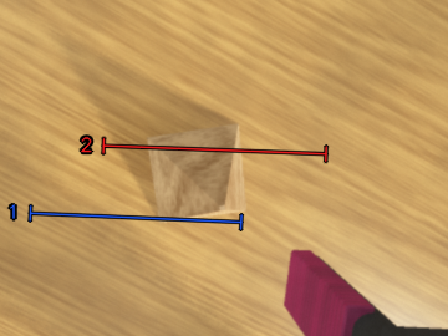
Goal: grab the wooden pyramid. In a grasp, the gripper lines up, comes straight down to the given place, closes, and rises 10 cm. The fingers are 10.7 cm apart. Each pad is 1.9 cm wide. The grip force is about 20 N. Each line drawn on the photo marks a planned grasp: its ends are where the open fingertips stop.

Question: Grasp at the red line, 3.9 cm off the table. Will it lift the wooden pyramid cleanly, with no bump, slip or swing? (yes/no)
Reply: no
